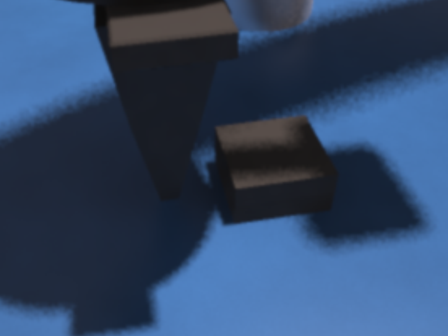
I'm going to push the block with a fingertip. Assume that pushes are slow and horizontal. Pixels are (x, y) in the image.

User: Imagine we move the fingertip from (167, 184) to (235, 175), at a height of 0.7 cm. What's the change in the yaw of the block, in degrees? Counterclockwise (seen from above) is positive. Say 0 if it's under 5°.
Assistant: 0
